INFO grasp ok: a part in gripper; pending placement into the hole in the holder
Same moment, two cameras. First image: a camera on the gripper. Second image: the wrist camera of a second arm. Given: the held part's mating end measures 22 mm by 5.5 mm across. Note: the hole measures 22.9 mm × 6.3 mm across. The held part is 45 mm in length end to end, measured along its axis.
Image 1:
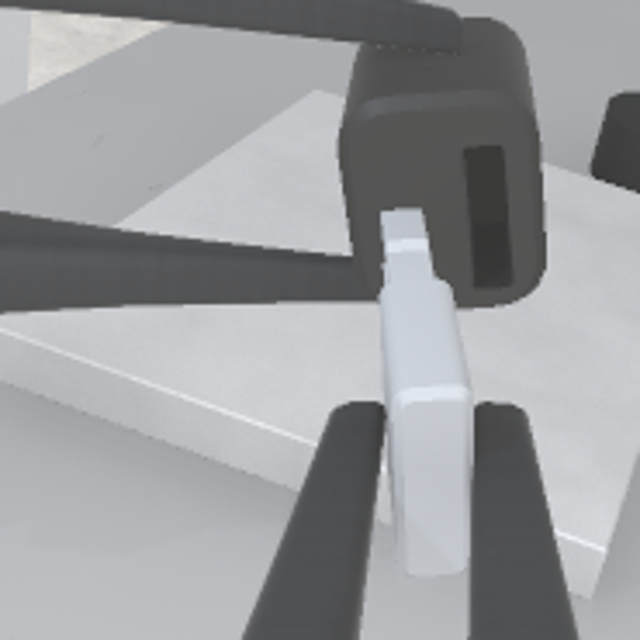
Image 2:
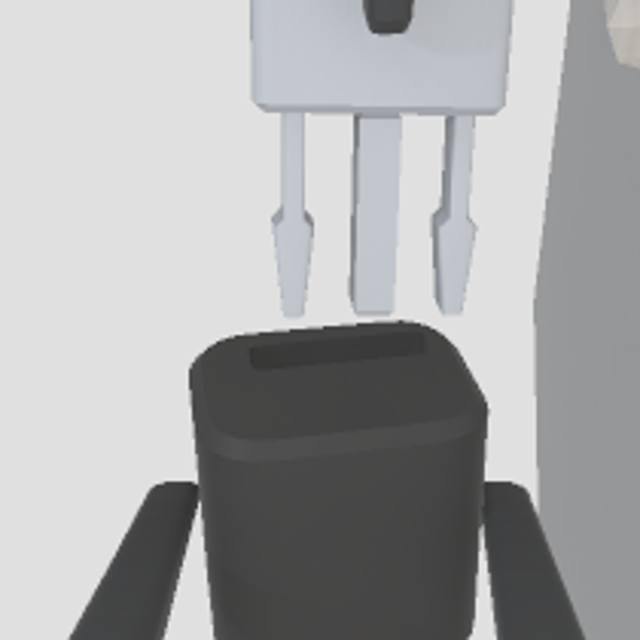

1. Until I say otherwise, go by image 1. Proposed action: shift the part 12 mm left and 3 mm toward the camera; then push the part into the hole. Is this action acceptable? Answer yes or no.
No. That move goes the wrong way. Tilt the part's tail end 6° left and 2° toward the camera, pivoting on its tip. Twist it 5° counterclockwise, as seen from its tail end. Shift the part 12 mm right and 3 mm toward the camera. Then guide it straight in.
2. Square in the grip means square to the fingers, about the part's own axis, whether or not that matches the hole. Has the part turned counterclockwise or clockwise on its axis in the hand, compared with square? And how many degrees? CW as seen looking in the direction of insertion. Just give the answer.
0°
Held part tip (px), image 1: [403, 274]
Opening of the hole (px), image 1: [487, 219]
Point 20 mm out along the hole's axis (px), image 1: [491, 287]
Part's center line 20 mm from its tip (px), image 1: [415, 357]
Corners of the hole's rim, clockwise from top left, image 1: [458, 147], [504, 144], [514, 286], [472, 290]
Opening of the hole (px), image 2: [340, 349]
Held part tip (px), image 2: [371, 307]
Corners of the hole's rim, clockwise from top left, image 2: [247, 346], [421, 330], [434, 353], [252, 371]
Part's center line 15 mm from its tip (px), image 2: [375, 176]
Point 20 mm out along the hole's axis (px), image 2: [338, 201]
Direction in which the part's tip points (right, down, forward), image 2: [-0.04, 0.92, 0.40]
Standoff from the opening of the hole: 12 mm
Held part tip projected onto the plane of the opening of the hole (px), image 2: [370, 397]
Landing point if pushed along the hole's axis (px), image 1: [406, 235]
